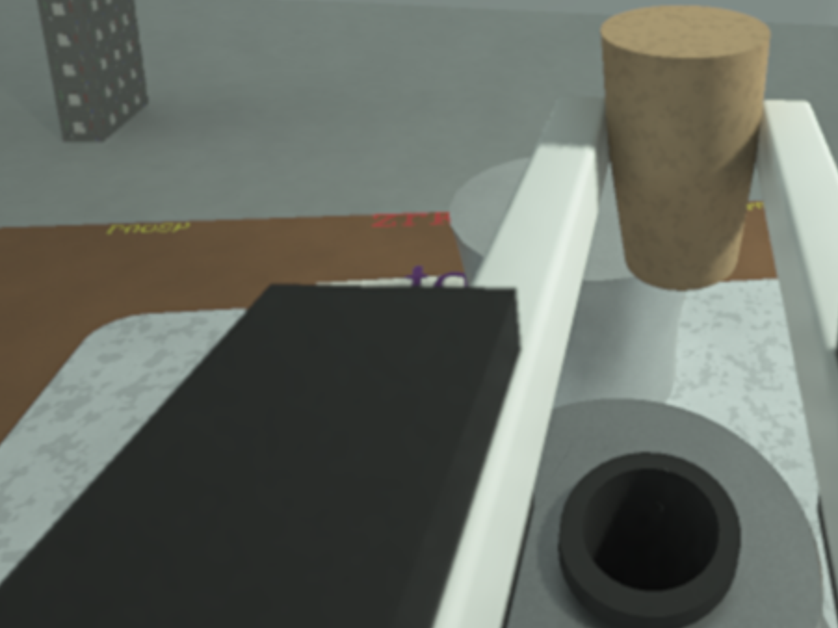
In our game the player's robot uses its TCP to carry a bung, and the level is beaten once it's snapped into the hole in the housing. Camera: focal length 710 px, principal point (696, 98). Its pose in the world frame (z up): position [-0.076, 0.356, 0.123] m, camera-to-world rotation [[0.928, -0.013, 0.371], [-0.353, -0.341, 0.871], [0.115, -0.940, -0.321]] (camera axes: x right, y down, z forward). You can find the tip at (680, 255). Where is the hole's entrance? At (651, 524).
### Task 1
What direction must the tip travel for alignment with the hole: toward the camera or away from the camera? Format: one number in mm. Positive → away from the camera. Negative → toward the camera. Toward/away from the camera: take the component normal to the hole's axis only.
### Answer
-9.8

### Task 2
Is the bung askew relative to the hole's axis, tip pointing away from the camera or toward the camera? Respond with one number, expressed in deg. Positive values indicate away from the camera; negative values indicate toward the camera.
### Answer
+5

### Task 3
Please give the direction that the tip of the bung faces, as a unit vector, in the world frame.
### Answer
[0.11, 0.04, -0.99]

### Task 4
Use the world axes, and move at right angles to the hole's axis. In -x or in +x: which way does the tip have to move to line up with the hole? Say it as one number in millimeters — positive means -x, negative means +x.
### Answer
+3.3

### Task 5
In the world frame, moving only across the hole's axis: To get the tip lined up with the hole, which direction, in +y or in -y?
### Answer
-y

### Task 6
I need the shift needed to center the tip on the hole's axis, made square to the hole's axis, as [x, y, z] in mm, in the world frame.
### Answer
[-3.3, -9.3, 0.0]

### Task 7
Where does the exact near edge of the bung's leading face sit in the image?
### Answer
(676, 291)

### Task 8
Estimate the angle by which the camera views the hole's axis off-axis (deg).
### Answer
40°

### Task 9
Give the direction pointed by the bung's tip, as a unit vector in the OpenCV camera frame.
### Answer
[-0.03, 0.92, 0.40]

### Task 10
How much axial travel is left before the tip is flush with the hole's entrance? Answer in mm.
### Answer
43.6 mm

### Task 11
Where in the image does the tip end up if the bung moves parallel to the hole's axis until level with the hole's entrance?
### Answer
(653, 473)
